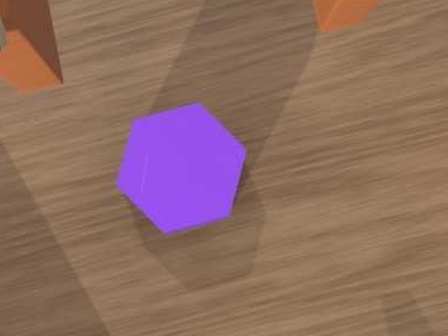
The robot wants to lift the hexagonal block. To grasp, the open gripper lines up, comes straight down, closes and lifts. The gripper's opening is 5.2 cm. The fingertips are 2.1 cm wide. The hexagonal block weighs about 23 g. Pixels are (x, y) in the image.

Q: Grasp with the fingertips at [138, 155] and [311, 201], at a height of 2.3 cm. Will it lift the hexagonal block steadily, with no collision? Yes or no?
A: No
